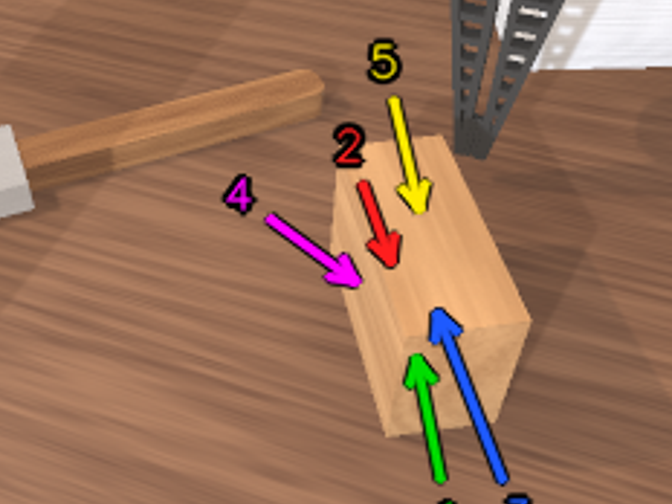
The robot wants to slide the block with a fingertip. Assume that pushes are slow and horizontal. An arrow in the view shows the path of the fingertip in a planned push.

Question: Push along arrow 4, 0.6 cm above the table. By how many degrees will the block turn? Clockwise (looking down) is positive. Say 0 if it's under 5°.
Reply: 21
